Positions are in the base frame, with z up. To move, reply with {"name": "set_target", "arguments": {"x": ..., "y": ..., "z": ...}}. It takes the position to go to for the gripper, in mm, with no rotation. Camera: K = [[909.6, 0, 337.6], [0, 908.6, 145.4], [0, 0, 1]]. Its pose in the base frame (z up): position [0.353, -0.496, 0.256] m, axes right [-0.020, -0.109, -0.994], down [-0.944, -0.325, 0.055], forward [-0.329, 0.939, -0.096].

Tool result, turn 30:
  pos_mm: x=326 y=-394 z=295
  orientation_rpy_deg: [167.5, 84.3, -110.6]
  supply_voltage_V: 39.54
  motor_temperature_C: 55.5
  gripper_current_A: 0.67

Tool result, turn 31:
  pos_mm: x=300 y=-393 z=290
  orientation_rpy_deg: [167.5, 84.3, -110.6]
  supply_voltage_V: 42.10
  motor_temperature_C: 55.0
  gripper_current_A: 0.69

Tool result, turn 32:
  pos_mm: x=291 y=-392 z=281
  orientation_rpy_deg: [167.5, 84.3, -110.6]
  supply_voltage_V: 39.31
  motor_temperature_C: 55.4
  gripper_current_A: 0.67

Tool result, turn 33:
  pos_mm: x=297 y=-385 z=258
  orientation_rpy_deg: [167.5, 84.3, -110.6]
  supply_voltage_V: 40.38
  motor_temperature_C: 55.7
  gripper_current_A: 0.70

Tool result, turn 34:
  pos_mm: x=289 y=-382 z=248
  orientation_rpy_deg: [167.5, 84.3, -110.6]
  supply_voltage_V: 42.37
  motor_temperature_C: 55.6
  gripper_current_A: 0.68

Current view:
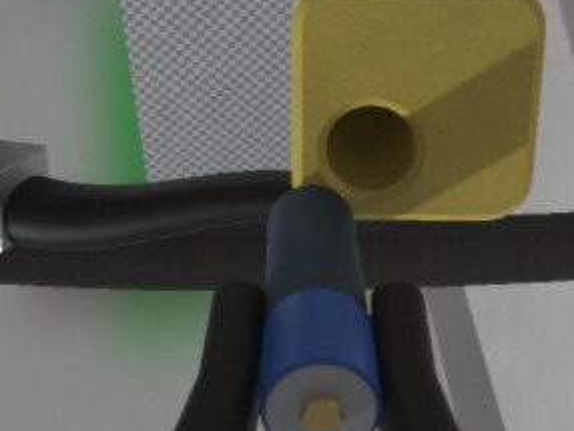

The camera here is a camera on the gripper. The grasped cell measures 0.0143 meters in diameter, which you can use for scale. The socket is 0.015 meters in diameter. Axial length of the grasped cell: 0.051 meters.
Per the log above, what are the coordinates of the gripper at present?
x=289 y=-382 z=248
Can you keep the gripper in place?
{"name": "set_target", "arguments": {"x": 289, "y": -382, "z": 248}}
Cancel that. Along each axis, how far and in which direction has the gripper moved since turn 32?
x=-2 y=10 z=-33
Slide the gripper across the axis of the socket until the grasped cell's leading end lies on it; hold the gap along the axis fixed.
{"name": "set_target", "arguments": {"x": 301, "y": -383, "z": 238}}
